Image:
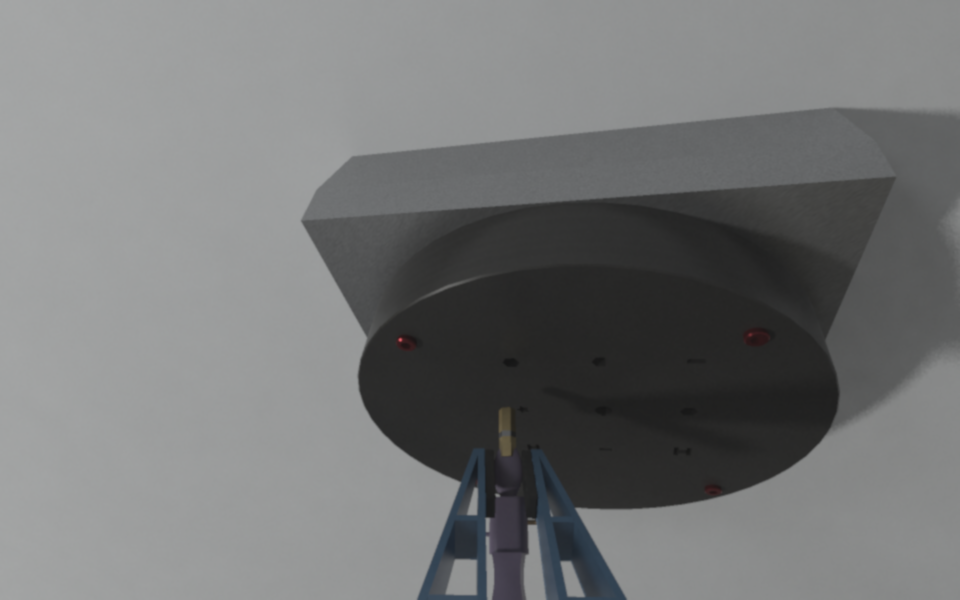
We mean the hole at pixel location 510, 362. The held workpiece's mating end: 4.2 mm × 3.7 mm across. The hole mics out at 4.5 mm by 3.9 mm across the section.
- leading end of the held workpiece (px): (507, 409)
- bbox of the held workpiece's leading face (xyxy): [499, 407, 515, 412]
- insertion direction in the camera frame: [0.13, -0.75, 0.65]
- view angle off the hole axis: 56 degrees
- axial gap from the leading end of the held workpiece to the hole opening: 9 mm
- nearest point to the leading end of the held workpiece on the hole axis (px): (507, 391)
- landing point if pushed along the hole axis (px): (510, 381)
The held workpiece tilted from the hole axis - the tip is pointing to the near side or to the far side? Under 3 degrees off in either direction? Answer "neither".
near side
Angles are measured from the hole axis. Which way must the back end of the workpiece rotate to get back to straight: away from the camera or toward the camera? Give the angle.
Toward the camera, 10°
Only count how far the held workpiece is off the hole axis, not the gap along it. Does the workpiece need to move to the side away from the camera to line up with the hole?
No
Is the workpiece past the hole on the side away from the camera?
Yes
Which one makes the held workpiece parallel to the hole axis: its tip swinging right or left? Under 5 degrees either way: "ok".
right
